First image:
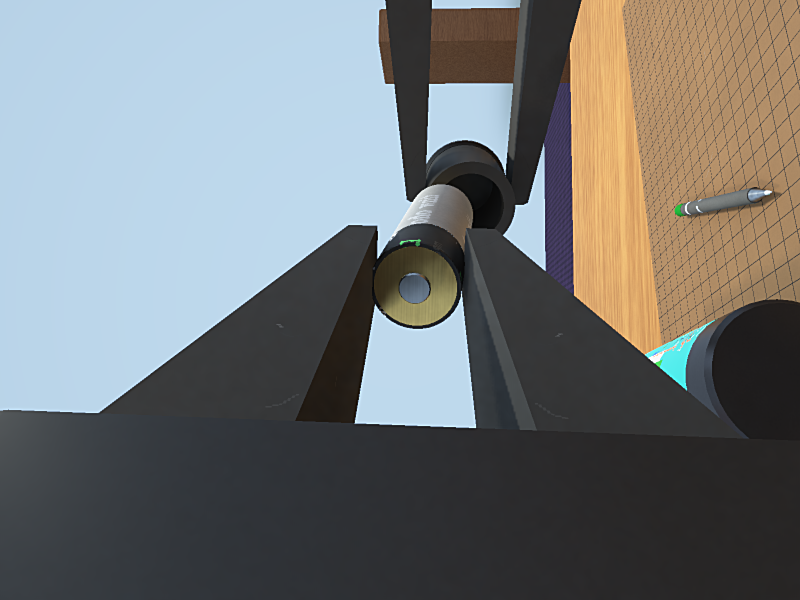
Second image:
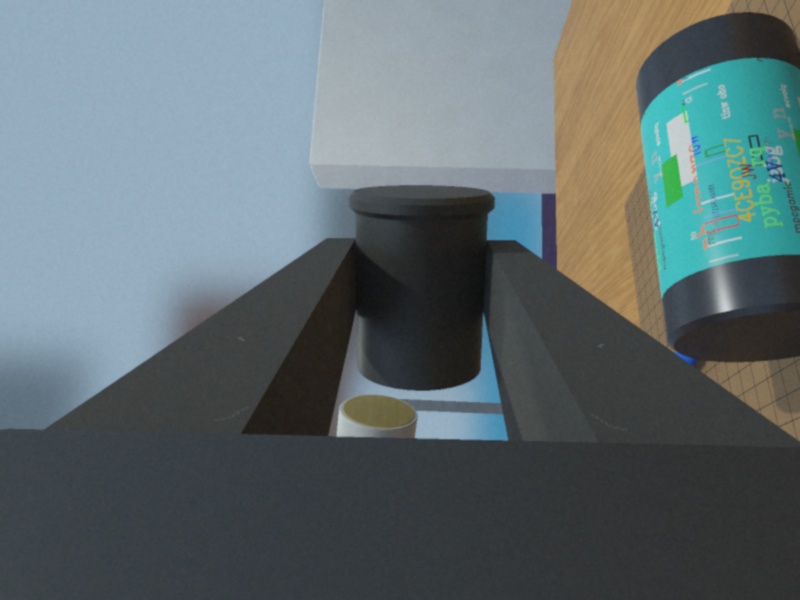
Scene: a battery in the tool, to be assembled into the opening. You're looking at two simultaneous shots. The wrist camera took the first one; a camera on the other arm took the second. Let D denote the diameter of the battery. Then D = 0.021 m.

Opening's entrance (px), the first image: (470, 207)
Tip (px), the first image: (441, 215)
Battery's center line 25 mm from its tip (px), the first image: (434, 235)
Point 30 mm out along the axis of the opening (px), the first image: (476, 230)
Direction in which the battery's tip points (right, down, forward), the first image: [0.15, -0.36, 0.92]
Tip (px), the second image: (378, 410)
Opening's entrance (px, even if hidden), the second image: (418, 364)
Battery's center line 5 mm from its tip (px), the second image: (376, 427)
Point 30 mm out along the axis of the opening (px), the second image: (417, 466)
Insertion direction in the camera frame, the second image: [0.01, -0.96, -0.28]
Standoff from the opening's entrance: 13.1 mm
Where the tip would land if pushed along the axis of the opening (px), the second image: (378, 364)
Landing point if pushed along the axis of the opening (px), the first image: (440, 206)
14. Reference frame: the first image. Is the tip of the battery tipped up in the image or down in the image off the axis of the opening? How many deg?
1.2° down
